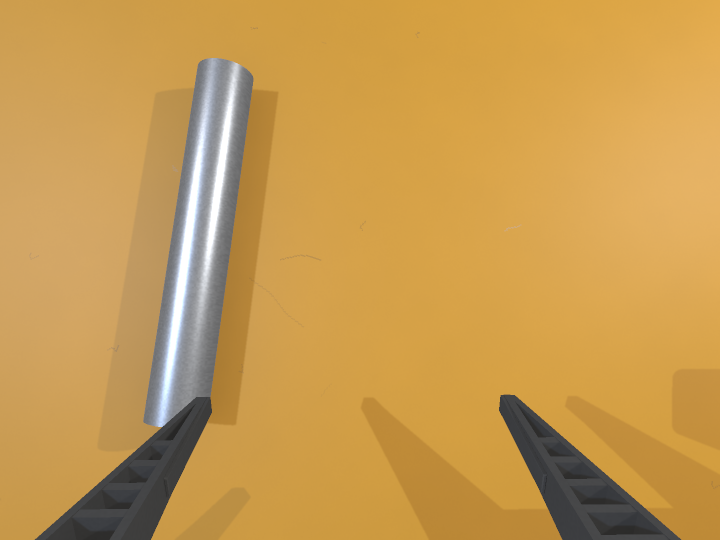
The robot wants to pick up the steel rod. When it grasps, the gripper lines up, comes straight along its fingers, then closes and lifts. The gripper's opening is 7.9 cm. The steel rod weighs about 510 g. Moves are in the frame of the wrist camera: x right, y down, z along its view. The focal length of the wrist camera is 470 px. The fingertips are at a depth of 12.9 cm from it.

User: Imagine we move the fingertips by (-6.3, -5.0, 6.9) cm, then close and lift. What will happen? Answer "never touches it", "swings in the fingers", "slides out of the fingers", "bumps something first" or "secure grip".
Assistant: secure grip
